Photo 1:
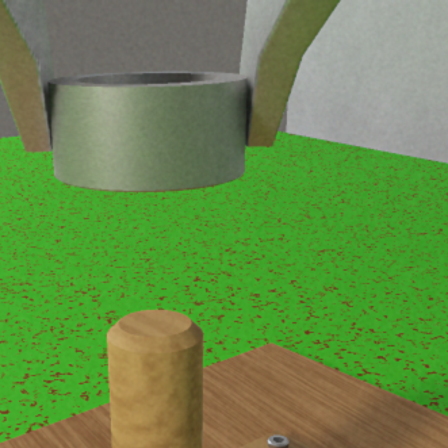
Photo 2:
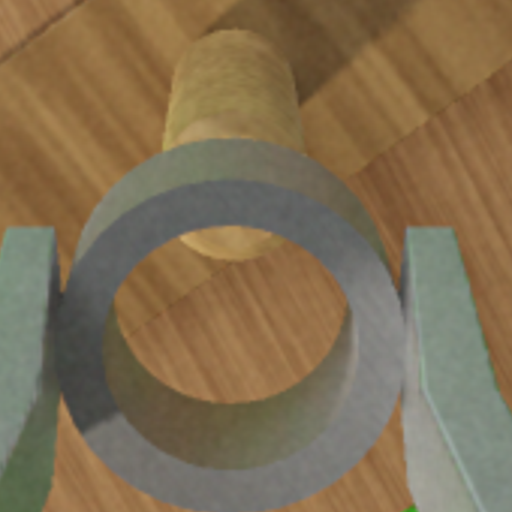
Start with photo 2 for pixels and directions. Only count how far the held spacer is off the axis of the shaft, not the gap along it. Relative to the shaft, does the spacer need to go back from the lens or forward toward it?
Forward toward the lens, 1.9 mm.
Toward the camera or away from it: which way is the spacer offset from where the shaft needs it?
Away
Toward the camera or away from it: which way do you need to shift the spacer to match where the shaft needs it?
Toward
